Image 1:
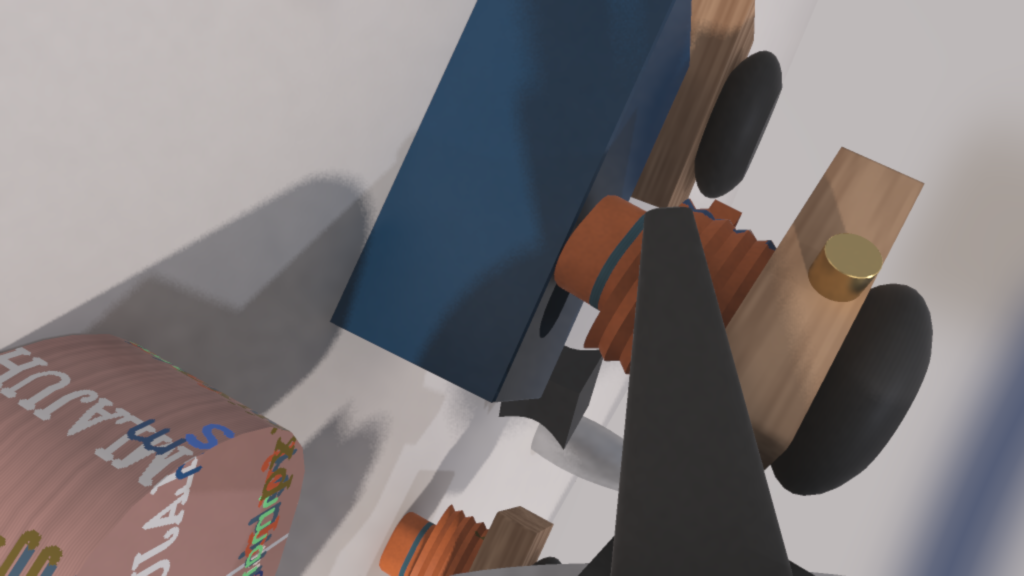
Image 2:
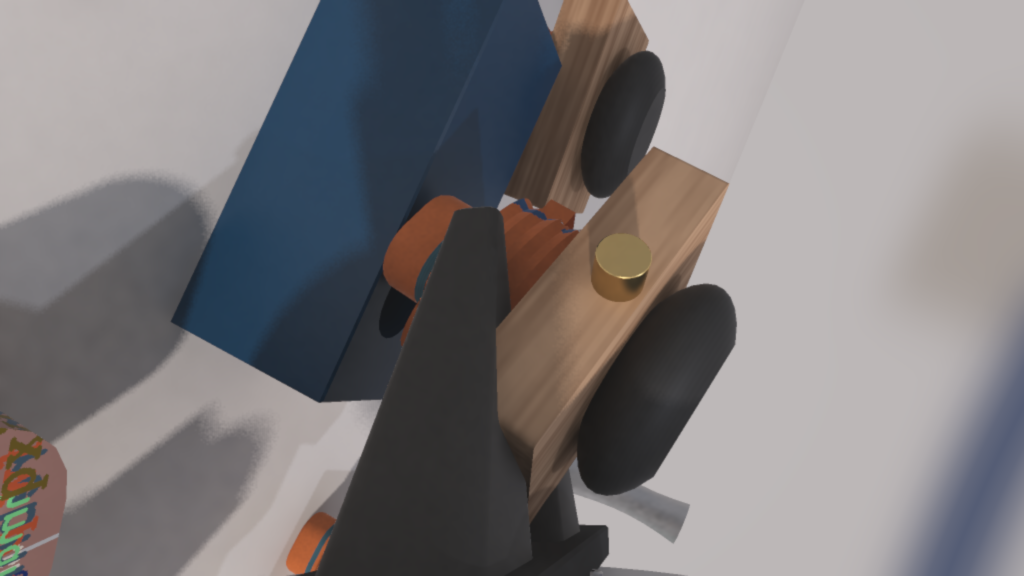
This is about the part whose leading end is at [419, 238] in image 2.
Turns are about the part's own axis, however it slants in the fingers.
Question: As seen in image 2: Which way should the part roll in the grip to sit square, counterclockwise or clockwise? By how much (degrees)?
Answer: counterclockwise, 21°
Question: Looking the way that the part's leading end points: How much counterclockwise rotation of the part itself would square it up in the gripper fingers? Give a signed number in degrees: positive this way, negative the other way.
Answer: +21
